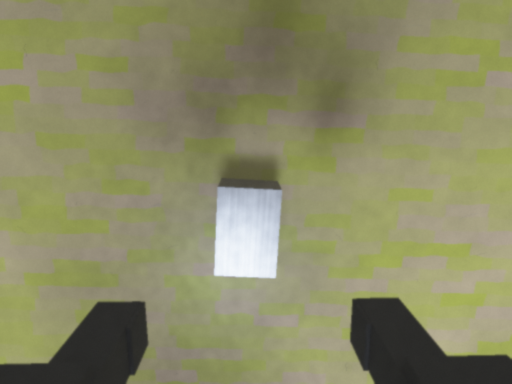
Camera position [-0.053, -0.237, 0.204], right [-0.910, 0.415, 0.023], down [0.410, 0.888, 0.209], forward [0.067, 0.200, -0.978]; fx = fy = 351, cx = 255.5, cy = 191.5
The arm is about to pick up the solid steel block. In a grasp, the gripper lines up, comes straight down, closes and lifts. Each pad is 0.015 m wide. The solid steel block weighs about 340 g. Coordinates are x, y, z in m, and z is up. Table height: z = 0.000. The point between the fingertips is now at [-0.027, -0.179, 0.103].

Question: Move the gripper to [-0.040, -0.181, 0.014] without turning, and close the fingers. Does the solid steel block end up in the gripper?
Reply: Yes.

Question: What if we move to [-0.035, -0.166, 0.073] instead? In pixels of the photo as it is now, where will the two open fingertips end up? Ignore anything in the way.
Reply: [199, 297] and [358, 295]

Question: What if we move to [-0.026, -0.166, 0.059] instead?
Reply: [185, 289] and [329, 287]

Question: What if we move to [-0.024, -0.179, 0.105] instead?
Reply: [135, 328] and [342, 325]

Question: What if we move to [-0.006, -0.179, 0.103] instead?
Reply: [88, 348] and [289, 344]

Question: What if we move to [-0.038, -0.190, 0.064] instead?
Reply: [182, 236] and [337, 235]

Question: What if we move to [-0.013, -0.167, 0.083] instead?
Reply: [144, 332] and [313, 329]

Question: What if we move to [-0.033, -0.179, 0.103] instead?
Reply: [164, 315] and [368, 312]

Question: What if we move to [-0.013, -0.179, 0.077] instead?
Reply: [133, 298] and [298, 295]
